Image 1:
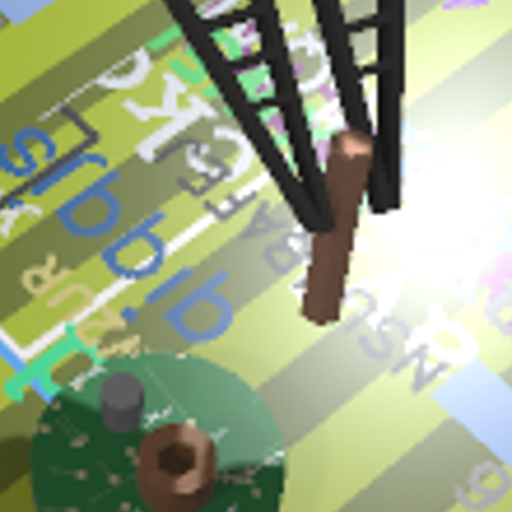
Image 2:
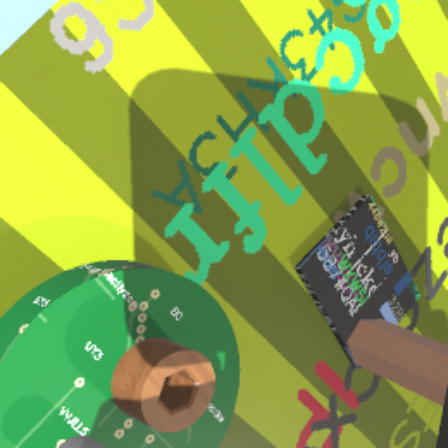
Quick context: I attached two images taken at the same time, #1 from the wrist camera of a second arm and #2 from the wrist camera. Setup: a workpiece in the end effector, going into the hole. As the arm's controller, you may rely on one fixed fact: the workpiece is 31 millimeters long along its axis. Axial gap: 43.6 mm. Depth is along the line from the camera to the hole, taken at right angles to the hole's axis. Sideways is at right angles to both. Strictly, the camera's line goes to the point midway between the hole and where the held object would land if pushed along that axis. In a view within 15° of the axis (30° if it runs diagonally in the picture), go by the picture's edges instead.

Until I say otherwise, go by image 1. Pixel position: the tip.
(320, 312)
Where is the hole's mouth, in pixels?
(177, 458)
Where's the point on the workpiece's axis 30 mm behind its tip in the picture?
(350, 148)
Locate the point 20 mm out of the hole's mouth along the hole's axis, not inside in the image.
(180, 398)
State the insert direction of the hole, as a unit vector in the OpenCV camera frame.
[0.00, 0.42, 0.91]
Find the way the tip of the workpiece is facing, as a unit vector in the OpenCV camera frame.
[-0.04, 0.59, 0.81]
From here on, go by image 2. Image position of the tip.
(366, 340)
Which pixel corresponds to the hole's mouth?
(179, 391)
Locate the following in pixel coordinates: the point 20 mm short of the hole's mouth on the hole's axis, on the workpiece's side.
(257, 427)
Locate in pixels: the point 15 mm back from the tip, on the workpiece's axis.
(440, 372)
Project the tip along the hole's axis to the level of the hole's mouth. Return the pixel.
(170, 275)
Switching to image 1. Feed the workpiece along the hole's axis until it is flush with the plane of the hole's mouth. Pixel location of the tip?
(292, 455)
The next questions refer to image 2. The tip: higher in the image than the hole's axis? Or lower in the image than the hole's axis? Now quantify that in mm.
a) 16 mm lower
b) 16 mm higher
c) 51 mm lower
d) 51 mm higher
b
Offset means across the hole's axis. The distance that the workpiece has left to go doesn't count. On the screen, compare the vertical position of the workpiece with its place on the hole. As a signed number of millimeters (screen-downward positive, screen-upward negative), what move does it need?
+16 mm
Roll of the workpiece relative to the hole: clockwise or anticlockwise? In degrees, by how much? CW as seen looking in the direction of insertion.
clockwise, 15°
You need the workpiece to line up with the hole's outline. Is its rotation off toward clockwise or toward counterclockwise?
It's off toward clockwise.
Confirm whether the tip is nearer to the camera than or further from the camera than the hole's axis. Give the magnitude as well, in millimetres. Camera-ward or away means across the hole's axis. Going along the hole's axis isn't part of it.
nearer, 11 mm
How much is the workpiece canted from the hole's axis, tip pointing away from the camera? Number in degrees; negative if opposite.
11
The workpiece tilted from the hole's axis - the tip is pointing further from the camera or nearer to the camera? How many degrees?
further, 11°
